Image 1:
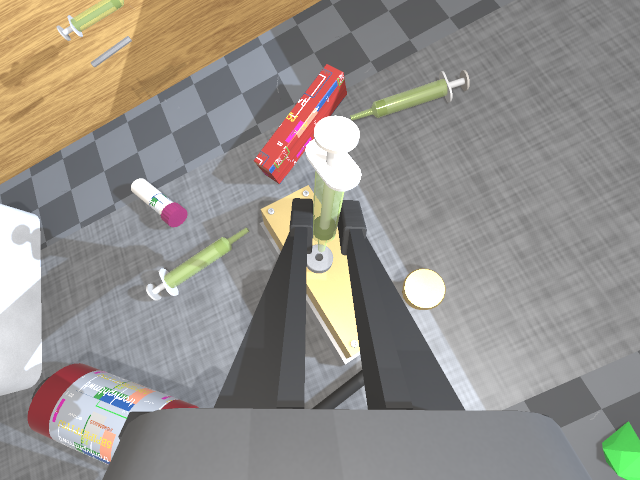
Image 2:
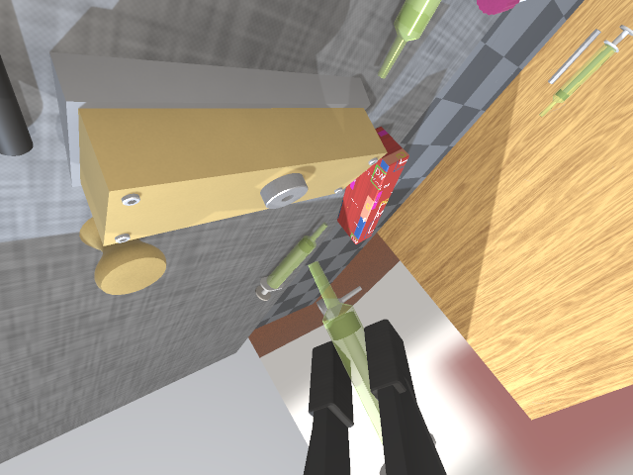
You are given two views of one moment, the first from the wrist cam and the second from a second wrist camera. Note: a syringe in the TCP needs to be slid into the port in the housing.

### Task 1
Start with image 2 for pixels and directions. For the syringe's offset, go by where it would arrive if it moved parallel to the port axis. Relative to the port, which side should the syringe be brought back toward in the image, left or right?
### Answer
Right
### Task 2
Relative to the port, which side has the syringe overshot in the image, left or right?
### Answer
Left
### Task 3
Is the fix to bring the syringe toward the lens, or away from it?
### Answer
Away from the lens, 4.8 mm.
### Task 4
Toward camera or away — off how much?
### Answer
4.8 mm toward the camera.
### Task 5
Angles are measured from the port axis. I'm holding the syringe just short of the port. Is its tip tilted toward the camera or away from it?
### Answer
Toward the camera.
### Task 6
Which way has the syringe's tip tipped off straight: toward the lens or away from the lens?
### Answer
Toward the lens, by 4°.
